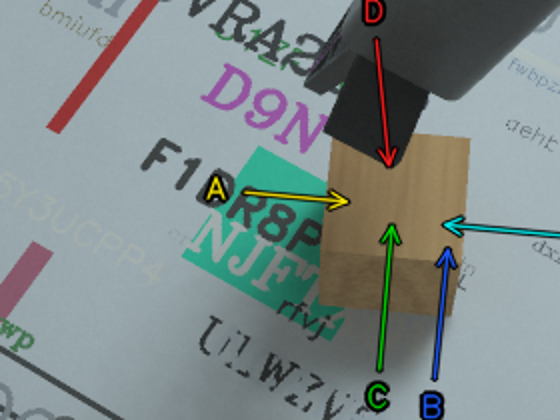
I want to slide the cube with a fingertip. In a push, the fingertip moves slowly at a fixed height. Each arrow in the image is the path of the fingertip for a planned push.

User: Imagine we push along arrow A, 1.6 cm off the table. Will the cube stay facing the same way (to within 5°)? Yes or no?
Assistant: No
